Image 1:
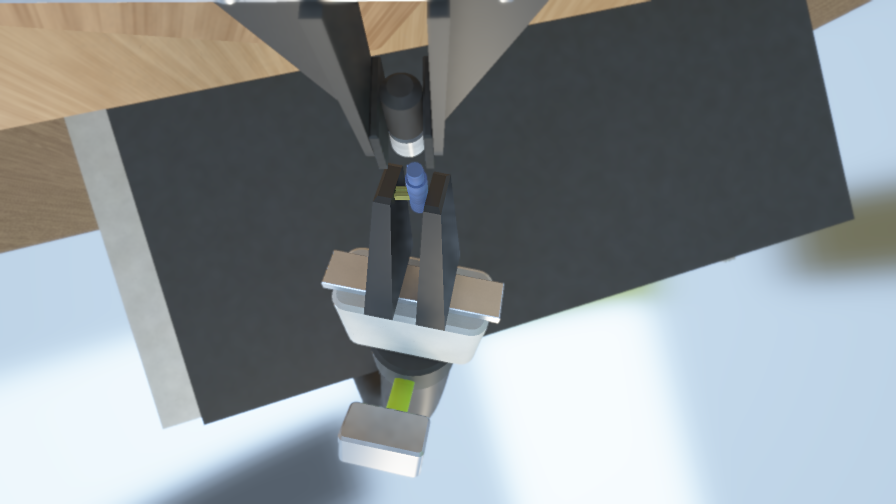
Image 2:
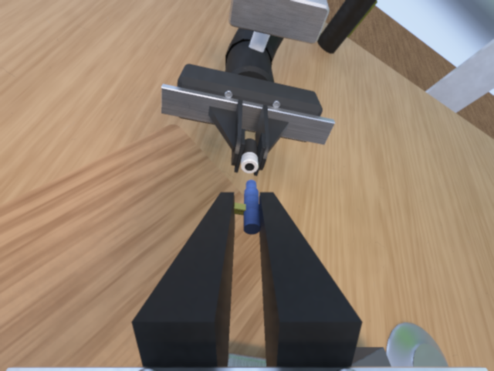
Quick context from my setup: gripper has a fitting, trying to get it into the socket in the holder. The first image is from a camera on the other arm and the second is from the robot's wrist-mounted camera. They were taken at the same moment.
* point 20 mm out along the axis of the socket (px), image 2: x=249, y=191
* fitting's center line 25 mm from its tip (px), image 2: x=251, y=220
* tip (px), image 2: x=251, y=183
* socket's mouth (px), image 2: x=249, y=167
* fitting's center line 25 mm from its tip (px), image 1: x=419, y=199
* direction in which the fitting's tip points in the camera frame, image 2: [0.00, -0.66, 0.75]
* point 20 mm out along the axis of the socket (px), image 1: x=414, y=172
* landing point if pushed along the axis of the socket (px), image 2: x=250, y=165

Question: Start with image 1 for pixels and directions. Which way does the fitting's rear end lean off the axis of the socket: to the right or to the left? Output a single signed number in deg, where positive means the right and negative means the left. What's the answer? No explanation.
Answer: 0
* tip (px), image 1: x=414, y=169
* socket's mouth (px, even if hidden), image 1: x=409, y=141

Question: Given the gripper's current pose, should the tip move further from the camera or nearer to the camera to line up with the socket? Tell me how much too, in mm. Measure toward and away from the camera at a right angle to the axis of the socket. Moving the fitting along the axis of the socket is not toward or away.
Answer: further, 1.3 mm

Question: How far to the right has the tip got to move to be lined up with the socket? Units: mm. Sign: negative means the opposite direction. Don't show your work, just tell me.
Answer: -0.3
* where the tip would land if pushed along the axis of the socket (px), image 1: x=410, y=145
